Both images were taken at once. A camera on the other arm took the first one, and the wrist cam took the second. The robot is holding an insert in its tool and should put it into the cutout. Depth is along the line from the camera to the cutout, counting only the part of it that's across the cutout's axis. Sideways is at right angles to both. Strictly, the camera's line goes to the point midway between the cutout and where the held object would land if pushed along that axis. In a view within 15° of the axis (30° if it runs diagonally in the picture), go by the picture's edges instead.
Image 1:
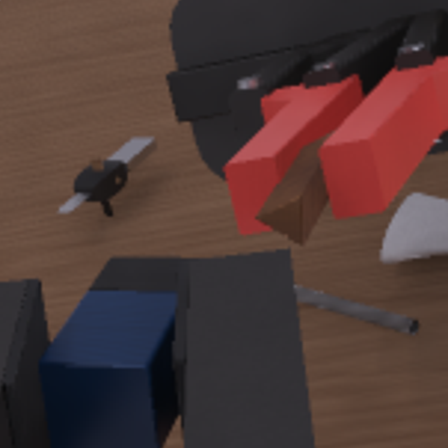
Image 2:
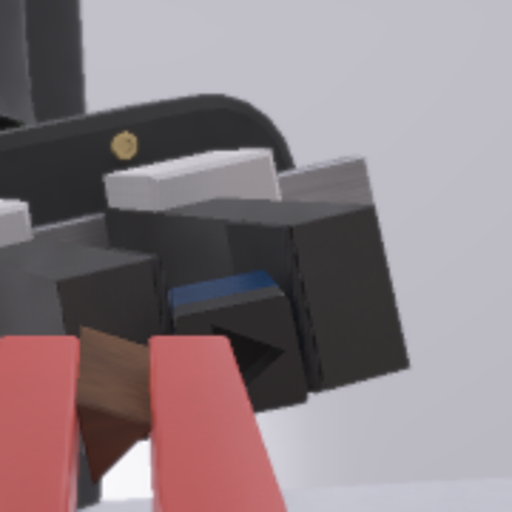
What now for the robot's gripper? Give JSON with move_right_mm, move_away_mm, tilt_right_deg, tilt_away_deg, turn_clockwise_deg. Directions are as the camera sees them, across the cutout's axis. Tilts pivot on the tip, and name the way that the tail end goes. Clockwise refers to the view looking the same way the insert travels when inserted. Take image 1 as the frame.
{"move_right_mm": -9.5, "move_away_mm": 11.4, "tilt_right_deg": -3, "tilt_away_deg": -3, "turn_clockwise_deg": 2}
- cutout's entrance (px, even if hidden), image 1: (163,298)
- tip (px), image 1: (285,220)
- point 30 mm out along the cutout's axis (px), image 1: (224,193)
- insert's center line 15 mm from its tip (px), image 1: (310,179)
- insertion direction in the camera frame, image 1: [-0.15, 0.30, -0.94]
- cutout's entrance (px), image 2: (241,359)
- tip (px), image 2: (110,356)
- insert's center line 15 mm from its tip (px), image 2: (109,396)
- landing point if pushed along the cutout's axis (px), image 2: (110,338)
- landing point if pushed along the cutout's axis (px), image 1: (265,265)
